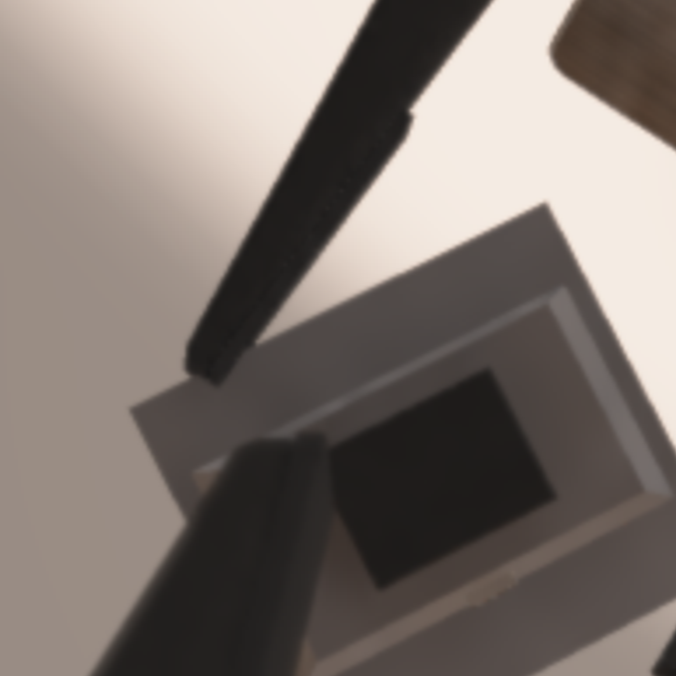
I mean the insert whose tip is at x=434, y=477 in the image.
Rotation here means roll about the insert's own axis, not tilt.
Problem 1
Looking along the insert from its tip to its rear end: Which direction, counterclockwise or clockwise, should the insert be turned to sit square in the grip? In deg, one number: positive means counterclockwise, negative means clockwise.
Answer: 30
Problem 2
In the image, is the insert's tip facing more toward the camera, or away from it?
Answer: toward
